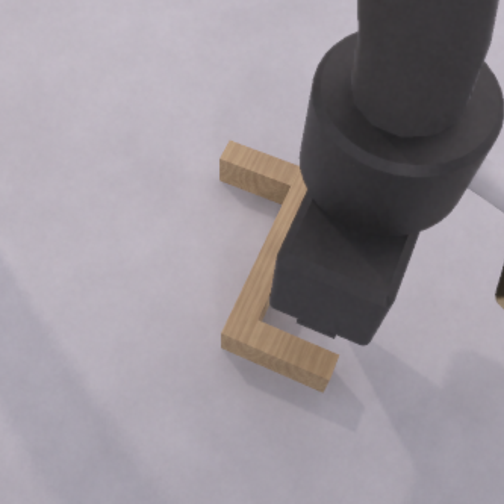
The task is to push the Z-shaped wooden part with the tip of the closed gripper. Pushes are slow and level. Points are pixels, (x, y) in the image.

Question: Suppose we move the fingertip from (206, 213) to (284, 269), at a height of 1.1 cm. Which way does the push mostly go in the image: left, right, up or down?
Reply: right

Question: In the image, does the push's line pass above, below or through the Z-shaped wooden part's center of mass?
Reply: Through it

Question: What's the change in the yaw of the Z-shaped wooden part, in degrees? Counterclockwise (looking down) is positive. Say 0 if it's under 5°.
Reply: 0
